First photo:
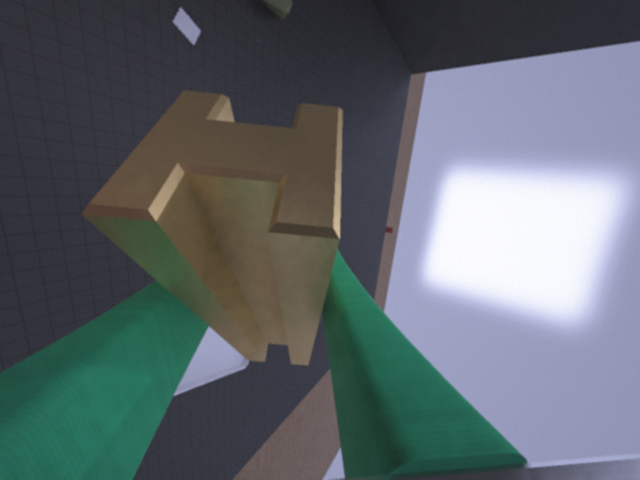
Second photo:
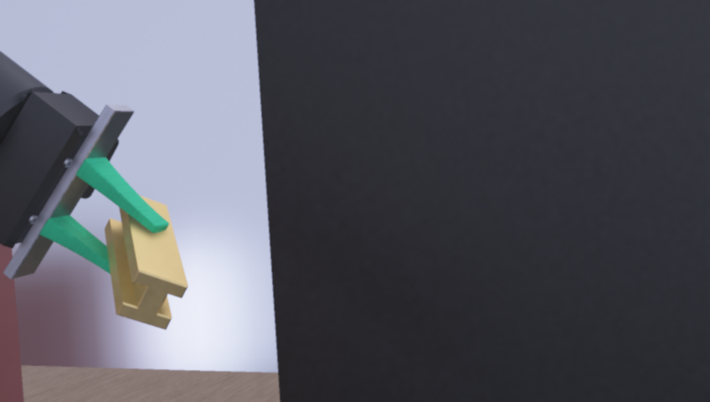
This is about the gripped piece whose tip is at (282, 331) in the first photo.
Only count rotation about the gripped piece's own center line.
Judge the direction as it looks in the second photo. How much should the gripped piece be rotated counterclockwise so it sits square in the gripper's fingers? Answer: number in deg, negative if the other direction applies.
-6
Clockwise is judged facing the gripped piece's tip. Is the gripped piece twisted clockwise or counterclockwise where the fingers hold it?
counterclockwise
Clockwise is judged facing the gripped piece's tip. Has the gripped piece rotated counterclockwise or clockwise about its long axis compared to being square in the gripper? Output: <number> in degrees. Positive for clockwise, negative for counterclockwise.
-6
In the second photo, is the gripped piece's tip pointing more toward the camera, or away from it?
toward
